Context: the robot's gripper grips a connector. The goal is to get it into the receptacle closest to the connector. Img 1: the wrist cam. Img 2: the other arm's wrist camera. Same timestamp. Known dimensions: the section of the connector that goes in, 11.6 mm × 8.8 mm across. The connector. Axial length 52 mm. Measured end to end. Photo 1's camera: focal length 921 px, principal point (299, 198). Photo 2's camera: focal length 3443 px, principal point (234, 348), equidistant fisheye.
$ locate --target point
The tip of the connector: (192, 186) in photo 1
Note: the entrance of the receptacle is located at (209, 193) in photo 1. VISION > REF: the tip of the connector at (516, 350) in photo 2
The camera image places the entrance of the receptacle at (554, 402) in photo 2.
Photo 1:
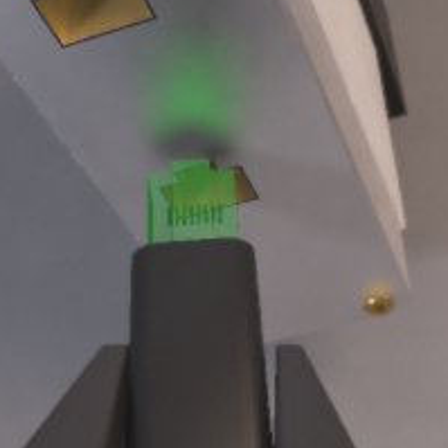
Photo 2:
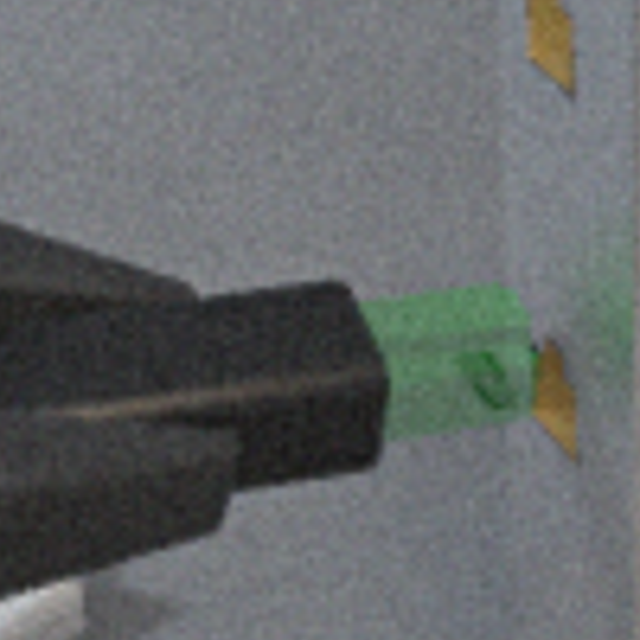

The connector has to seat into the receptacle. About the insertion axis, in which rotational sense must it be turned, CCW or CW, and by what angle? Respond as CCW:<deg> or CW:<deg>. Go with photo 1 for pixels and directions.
CCW:19
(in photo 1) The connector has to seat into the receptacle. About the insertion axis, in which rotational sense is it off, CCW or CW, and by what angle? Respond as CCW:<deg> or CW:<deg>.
CW:19
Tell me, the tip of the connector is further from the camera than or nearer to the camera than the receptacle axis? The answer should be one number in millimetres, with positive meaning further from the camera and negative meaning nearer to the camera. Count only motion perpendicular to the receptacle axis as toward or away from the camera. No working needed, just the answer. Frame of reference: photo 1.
-5
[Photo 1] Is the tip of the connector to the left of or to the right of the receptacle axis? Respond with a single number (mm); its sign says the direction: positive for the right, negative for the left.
-2
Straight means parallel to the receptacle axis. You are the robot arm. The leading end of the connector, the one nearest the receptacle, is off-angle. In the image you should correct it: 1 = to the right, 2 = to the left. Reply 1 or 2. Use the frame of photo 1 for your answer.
1
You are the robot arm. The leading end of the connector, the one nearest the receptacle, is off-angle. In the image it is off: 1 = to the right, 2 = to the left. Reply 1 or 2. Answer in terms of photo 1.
2
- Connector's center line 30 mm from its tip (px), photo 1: (198, 372)
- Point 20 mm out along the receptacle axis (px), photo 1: (208, 306)
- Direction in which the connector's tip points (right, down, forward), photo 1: [-0.10, -0.73, 0.68]
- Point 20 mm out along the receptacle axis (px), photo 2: (345, 433)
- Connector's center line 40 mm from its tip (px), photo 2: (91, 413)
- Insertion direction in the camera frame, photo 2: [0.97, -0.14, 0.21]
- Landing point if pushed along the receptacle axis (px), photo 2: (553, 344)
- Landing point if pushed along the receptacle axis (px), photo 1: (193, 168)
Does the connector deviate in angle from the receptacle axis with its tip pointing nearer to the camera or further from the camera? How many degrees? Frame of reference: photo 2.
Further, 3°
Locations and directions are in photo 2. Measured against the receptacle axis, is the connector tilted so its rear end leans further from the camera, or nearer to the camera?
Nearer
